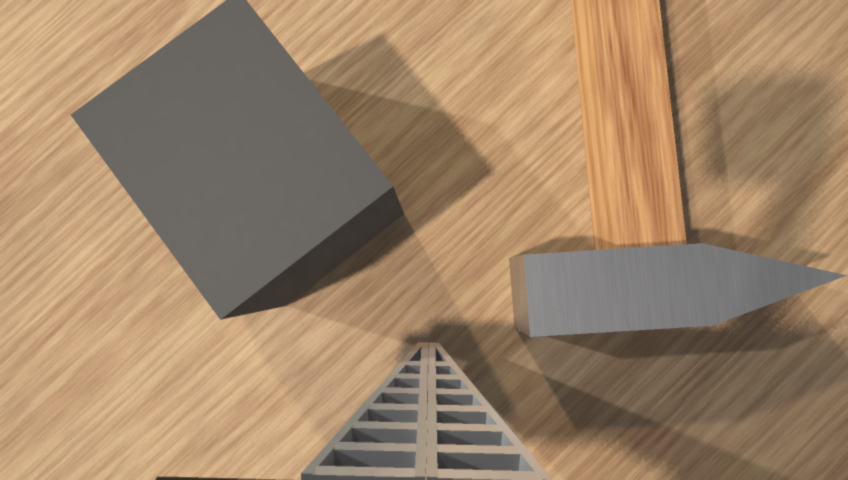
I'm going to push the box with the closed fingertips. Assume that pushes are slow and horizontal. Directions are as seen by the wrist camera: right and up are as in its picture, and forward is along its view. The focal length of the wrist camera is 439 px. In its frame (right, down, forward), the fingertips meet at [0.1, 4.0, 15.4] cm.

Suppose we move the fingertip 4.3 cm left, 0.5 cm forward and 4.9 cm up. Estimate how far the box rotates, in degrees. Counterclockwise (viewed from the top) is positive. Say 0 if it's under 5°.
0
